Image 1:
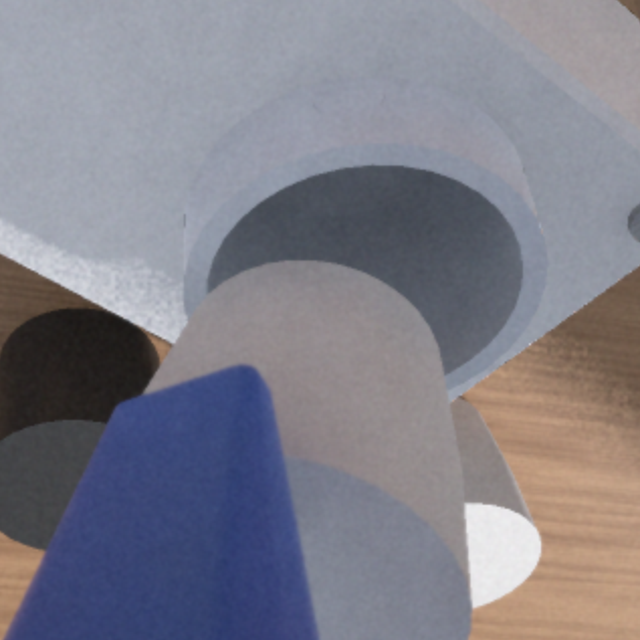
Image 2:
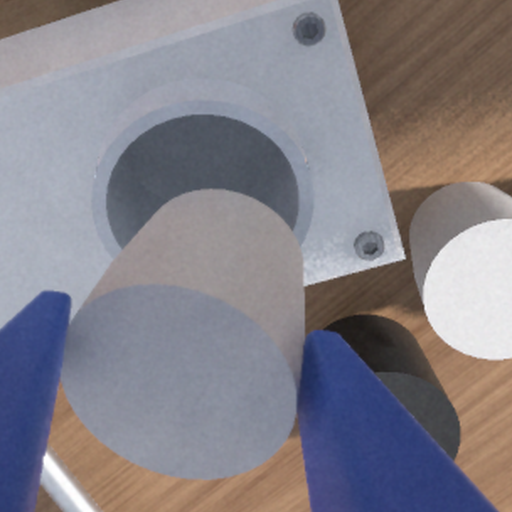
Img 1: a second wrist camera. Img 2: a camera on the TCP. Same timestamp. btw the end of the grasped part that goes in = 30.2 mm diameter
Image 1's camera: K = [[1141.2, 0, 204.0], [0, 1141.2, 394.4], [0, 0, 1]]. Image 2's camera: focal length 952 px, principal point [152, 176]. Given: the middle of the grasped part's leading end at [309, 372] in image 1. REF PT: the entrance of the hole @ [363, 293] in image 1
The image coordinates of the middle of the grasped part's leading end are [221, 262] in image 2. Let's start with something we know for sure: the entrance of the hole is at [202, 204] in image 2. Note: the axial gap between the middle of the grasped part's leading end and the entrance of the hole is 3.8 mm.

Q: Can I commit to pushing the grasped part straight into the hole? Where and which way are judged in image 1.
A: Not yet. Tilt the grasped part's rear end 9° to the right and 11° away from the viewer, pivoting on its leading end. Move the grasped part 6.1 mm to the right and 6.3 mm toward the viewer. Then push it straight in.
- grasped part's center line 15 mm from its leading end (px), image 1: [290, 472]
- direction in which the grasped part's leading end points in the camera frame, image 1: [0.18, -0.62, 0.77]
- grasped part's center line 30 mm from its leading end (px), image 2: [175, 383]
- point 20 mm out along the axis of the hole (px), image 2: [204, 267]
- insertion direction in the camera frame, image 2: [0.03, -0.41, 0.91]
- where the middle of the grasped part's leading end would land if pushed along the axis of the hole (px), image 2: [220, 250]
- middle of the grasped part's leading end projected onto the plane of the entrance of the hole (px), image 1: [306, 345]
